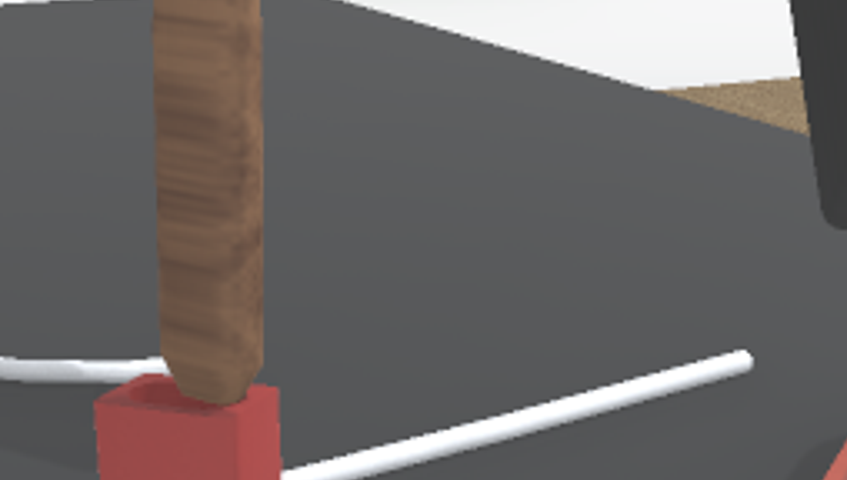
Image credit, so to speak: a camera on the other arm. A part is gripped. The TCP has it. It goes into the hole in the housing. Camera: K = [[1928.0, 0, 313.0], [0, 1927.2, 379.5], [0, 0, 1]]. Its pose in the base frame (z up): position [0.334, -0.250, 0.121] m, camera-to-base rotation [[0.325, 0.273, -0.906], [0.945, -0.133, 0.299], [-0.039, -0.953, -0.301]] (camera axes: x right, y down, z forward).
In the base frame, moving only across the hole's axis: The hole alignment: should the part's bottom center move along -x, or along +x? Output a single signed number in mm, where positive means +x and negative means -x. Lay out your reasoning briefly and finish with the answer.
Move right ≈ -2.6 mm, along [0.25, 0.97, 0.00]
Move farther from the camera ≈ 1.5 mm, along [-0.97, 0.25, 0.00]
x: -2.6 × 0.25 + 1.5 × -0.97 = -2.1 mm
Final answer: -2.1

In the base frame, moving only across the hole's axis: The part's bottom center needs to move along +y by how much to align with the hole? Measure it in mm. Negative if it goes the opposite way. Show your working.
Move right ≈ -2.6 mm, along [0.25, 0.97, 0.00]
Move farther from the camera ≈ 1.5 mm, along [-0.97, 0.25, 0.00]
y: -2.6 × 0.97 + 1.5 × 0.25 = -2.1 mm
Final answer: -2.1

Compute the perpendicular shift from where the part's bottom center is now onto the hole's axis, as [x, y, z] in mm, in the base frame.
[-2.1, -2.1, 0.0]

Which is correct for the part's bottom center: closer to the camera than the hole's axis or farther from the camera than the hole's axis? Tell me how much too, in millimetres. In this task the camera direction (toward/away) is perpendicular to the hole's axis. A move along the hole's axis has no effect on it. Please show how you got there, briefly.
Bottom at (211, 394), hole at (186, 394)
Gap along the axis ≈ 0.3 mm
Pushed straight in, it lands at (212, 397)
Its miss has a component of 4.5 px closer to the camera
Scale that way ≈ 3.04 px/mm
Offset = 4.5 / 3.04 = 1.5 mm
Final answer: closer, 1.5 mm

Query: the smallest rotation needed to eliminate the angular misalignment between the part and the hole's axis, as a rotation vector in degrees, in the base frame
[2, -2, 0]

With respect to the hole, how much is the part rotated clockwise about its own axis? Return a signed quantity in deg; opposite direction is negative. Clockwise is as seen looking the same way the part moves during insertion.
+13

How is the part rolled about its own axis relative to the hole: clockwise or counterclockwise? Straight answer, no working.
clockwise

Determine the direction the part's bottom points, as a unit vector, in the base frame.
[-0.04, -0.03, -1.00]

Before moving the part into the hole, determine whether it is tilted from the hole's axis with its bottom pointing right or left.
left

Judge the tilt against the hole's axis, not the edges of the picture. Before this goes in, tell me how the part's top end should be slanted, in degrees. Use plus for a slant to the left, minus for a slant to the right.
+2°

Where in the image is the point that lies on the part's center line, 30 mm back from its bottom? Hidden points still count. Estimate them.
(207, 97)

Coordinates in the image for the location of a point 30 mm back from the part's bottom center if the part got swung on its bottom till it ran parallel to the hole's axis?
(194, 96)
